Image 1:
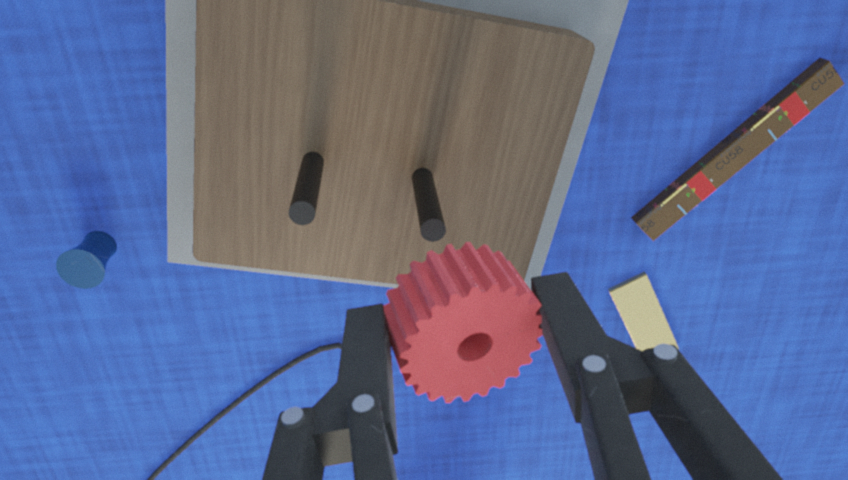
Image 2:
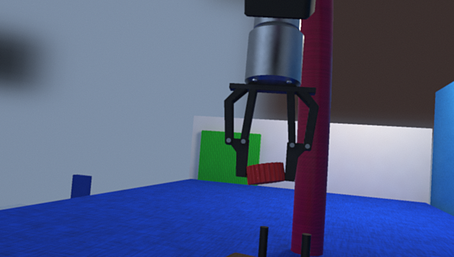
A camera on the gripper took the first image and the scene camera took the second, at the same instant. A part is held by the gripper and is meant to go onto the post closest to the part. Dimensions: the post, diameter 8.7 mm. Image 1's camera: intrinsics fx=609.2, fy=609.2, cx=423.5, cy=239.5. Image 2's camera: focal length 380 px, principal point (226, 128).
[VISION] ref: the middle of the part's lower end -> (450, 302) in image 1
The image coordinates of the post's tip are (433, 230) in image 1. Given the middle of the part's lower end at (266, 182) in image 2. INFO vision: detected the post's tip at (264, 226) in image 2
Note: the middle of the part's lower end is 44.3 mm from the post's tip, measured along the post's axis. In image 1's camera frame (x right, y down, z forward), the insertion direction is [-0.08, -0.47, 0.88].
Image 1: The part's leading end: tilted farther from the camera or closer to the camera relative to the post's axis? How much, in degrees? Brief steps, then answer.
If it were straight, the part would be seen about 35° from end-on
It's seen about 44° from end-on
Its back end leans 44 - 35 = 9° farther from the camera, so its leading end points closer to the camera
Answer: 9 degrees closer
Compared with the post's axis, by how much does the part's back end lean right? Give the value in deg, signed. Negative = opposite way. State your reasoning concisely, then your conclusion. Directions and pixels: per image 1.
Leading end at (450, 302)
10 mm back along its center line: (463, 326)
If it were straight, that would be at (455, 324)
The difference has a component of 7.6 px right
At about 3.9 px/mm, that's 7.6 / 3.9 = 1.9 mm
Its back end leans asin(1.9 / 10) = 11° that way, so its leading end points left
Answer: 11
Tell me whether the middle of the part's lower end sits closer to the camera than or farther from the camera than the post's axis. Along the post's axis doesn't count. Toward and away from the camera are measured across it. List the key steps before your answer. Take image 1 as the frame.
Image 1: leading end at (450, 302), post at (433, 230)
Image 2: leading end at (266, 182), post at (264, 226)
Let g be the gap along the axis, d the offset away from image 1's camera, and s the offset to the right in image 1
s ≈ 0.8 mm
In image 1 it looks 19.9 mm out along the axis: 0.47 g + 0.88 d = 19.9
In image 2 it looks 43.3 mm out along the axis: 0.98 g + 0.19 d = 43.3
Solving: g = 44.4 mm, d = -1.1 mm
Answer: closer
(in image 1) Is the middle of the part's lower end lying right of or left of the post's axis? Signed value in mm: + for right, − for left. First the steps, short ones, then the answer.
Leading end at (450, 302), post at (433, 230)
Gap along the axis ≈ 44.3 mm
Pushed straight on, it lands at (434, 227)
Its miss has a component of 2.3 px right
Scale that way ≈ 2.99 px/mm
Offset = 2.3 / 2.99 = 0.8 mm
Answer: 0.8
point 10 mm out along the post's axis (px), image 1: (436, 244)
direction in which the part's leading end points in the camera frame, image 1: [-0.30, -0.54, 0.79]
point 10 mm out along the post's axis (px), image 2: (265, 216)
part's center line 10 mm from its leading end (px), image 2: (265, 172)
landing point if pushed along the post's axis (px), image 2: (263, 226)
